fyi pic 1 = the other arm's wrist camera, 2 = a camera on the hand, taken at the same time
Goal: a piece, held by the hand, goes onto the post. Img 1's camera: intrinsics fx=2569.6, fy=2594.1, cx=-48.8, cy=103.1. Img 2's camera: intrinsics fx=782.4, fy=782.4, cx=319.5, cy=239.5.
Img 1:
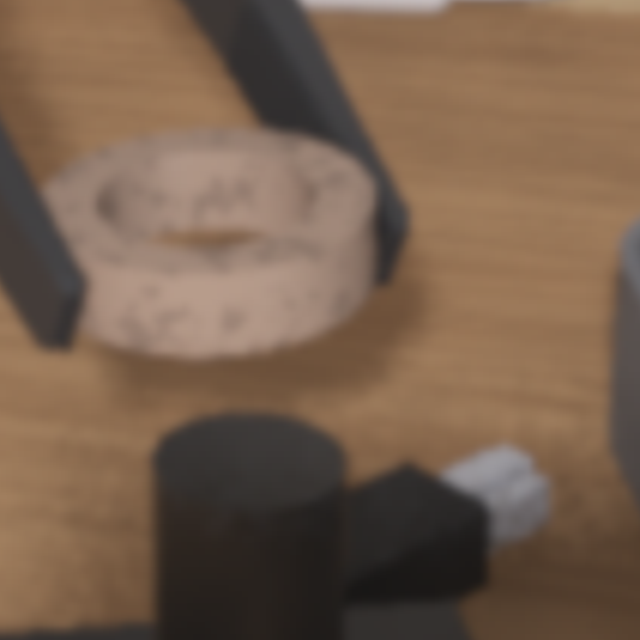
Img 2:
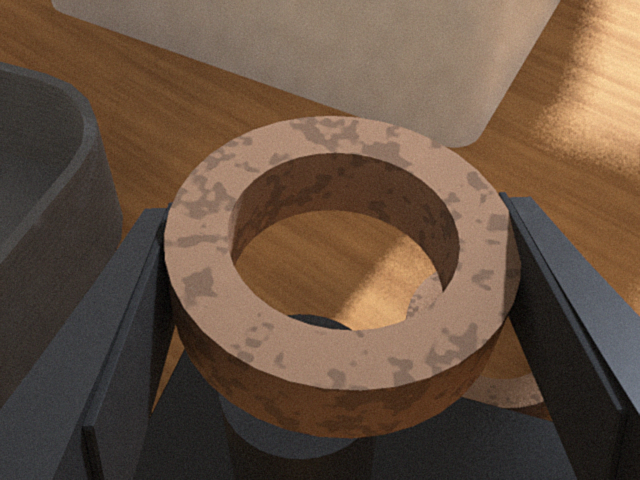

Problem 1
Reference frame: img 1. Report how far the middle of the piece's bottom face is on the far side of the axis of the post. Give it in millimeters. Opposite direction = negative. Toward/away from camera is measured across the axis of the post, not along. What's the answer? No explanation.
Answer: -0.6

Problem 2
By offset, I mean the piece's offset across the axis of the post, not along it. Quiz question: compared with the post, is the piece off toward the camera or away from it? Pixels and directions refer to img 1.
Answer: Toward it

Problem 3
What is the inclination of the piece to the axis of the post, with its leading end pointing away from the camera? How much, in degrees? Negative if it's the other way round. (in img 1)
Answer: +1.3

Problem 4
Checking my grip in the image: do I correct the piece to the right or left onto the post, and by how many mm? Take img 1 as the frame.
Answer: Right, 4.5 mm

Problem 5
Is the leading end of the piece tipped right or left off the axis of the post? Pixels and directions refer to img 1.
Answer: Right

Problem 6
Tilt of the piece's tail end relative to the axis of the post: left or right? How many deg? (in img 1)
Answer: 2.6° left
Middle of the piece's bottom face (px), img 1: (209, 276)
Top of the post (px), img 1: (249, 458)
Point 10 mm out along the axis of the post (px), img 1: (249, 380)
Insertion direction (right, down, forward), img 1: [0.04, 0.93, 0.38]
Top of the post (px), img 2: (300, 381)
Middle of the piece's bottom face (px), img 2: (337, 289)
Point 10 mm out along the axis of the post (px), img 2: (299, 341)
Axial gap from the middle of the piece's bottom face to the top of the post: 23.0 mm
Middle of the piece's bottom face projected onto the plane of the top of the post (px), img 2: (332, 391)
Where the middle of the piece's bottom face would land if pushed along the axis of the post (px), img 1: (209, 460)

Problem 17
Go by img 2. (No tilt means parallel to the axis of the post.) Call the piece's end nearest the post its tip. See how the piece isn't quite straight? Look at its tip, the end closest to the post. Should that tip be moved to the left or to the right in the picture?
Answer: Right

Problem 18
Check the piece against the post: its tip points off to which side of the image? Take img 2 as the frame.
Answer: Left
